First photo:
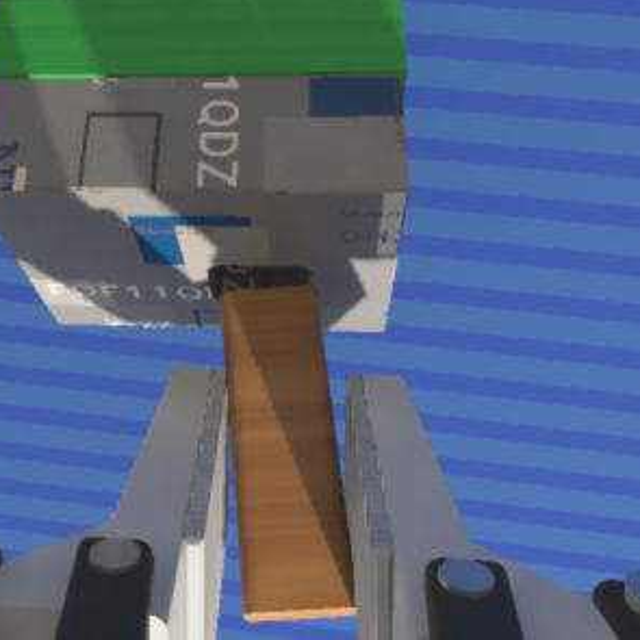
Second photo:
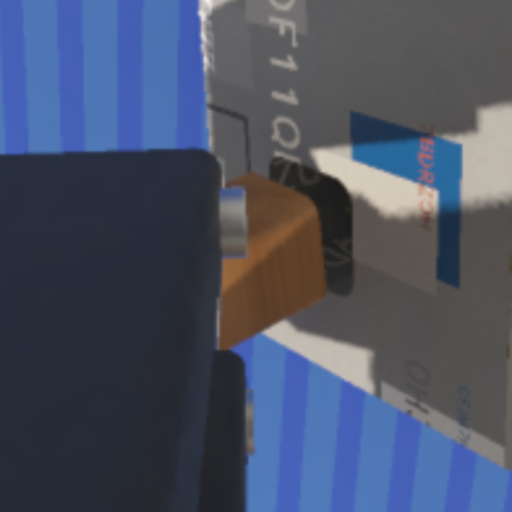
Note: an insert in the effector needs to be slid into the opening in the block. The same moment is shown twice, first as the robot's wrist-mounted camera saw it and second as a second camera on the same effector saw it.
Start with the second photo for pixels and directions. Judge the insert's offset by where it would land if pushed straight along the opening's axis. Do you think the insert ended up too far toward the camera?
No

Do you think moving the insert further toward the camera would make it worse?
No

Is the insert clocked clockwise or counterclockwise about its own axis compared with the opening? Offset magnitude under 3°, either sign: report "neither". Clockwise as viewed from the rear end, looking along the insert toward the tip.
neither

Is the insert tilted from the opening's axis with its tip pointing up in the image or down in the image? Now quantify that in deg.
5° up

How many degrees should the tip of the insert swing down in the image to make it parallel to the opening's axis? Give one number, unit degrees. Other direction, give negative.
5

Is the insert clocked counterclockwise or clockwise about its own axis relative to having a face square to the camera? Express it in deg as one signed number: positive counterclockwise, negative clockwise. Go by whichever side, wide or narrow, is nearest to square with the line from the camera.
-34

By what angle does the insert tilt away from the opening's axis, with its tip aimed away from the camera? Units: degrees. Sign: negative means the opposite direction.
-4

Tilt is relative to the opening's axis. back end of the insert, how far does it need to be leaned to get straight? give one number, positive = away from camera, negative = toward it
-4°
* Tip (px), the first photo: (268, 305)
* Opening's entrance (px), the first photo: (260, 285)
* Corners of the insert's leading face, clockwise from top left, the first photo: (218, 292), (317, 284), (314, 317), (224, 323)
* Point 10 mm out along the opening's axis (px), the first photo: (259, 354)
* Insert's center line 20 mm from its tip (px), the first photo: (283, 451)
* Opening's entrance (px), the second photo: (310, 226)
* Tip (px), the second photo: (284, 235)
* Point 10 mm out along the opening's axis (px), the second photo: (242, 250)
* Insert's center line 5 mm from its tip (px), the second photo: (251, 251)
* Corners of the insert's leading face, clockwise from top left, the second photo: (242, 167), (317, 200), (328, 304), (256, 266)
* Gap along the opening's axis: 2.2 mm
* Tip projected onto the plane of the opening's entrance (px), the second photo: (299, 230)
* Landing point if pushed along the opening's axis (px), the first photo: (268, 290)
